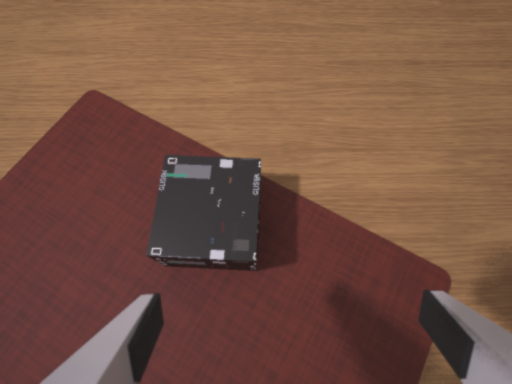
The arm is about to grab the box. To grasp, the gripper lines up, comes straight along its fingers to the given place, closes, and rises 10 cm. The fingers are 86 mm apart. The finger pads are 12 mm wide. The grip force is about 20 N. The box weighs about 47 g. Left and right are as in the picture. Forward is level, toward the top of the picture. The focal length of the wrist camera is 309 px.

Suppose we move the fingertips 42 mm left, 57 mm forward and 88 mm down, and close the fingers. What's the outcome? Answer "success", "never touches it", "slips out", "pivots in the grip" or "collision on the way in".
success

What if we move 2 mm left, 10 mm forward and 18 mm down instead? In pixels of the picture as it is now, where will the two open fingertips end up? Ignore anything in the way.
(175, 283) and (389, 280)

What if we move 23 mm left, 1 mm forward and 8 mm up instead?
(83, 302) and (357, 299)

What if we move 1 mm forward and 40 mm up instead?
(109, 297) and (506, 292)

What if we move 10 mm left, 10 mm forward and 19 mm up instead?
(113, 268) and (409, 264)

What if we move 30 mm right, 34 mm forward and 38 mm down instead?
(254, 235) and (430, 233)

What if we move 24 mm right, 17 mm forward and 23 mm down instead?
(240, 267) and (443, 265)
